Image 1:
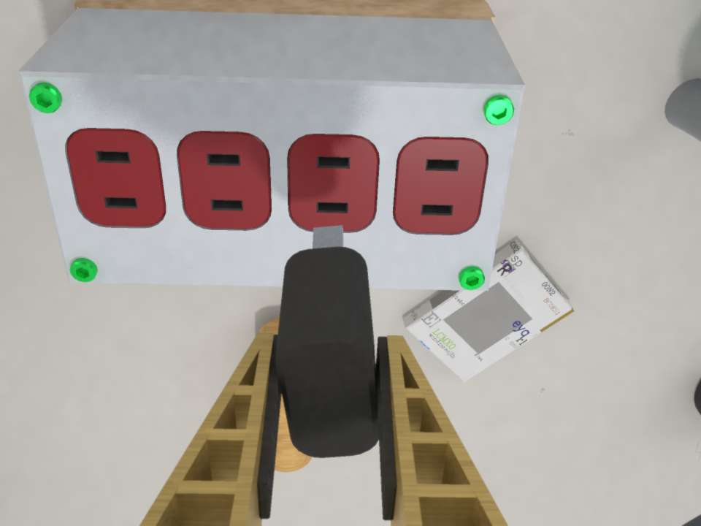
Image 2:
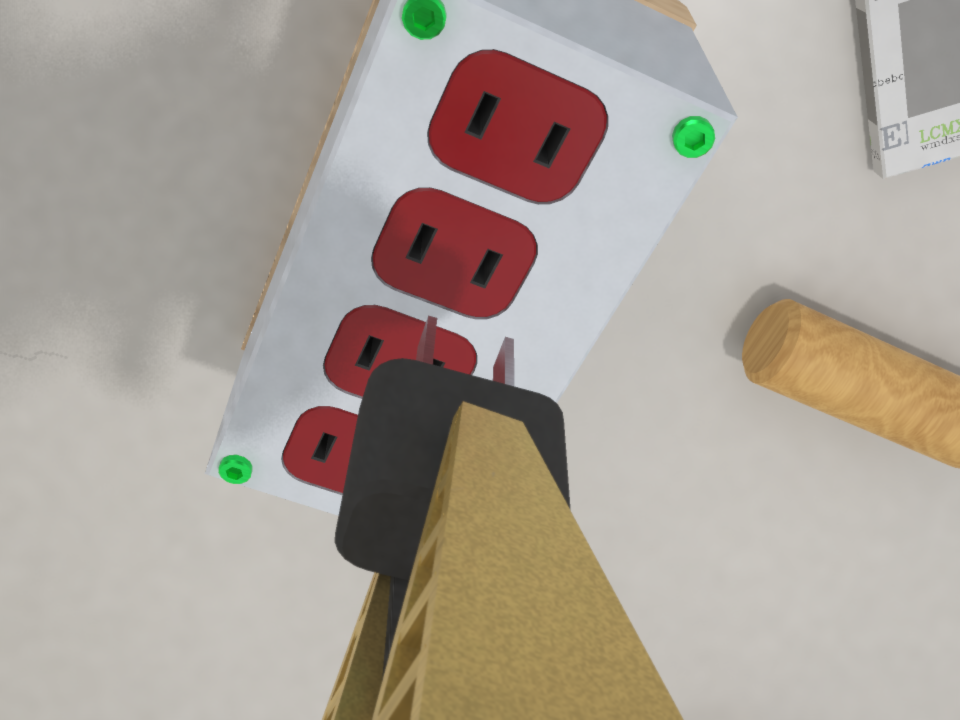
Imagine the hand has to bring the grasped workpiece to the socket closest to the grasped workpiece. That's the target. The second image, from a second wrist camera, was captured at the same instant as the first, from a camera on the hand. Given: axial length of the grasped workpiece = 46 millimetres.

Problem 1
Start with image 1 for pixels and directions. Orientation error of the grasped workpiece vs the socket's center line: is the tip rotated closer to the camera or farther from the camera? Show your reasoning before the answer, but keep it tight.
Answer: If it were straight, the grasped workpiece would be seen about 35° from end-on
It's seen about 34° from end-on
Its back end leans 35 - 34 = 1° closer to the camera, so its tip points farther from the camera
Final answer: Farther
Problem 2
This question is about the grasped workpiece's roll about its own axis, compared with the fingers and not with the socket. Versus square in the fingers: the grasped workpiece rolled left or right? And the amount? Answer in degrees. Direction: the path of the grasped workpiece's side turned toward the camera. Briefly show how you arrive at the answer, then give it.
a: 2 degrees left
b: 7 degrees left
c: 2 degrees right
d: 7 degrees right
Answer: Across its tip, its midline runs from (317, 254) to (345, 251)
Square in the fingers, that would run from (317, 252) to (345, 253)
So it's rolled about 7° left
Final answer: b
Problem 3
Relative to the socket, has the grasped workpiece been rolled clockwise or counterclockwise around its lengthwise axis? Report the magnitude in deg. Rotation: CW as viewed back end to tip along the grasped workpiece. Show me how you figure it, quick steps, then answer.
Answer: Across its tip, its midline runs from (317, 254) to (345, 251)
Matched to the socket, that would run from (317, 252) to (345, 253)
So it's rolled about 7° counterclockwise
Final answer: Counterclockwise, 7 degrees
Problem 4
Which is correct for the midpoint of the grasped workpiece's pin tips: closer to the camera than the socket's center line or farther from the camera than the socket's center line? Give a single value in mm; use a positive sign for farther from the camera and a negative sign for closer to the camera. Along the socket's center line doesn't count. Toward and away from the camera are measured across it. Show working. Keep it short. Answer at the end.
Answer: Image 1: tip at (331, 253), socket at (332, 185)
Image 2: tip at (465, 341), socket at (454, 256)
Let g be the gap along the axis, d the offset away from image 1's camera, and s the offset to the right in image 1
s ≈ 0.0 mm
In image 1 it looks 14.8 mm out along the axis: 0.5 g + 0.87 d = 14.8
In image 2 it looks 2.4 mm across the axis (right is positive): 0.93 d + 0.37 s = 2.4
Solving: g = 25.1 mm, d = 2.6 mm
Final answer: 2.6
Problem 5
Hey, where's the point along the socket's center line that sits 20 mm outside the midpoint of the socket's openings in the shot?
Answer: (331, 230)
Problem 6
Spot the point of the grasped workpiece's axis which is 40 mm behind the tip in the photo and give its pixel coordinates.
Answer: (330, 379)
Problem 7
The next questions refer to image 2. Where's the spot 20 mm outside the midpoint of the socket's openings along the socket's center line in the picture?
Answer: (451, 318)
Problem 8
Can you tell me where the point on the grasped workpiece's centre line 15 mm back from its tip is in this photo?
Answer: (462, 398)
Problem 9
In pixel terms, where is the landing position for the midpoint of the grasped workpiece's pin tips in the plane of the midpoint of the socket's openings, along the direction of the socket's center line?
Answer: (467, 261)
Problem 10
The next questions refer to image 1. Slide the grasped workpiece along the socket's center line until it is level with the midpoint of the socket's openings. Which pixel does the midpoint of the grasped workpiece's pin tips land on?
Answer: (332, 194)
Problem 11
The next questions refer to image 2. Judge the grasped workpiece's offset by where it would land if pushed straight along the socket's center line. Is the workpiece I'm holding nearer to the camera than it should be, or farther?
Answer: It's farther than it should be.
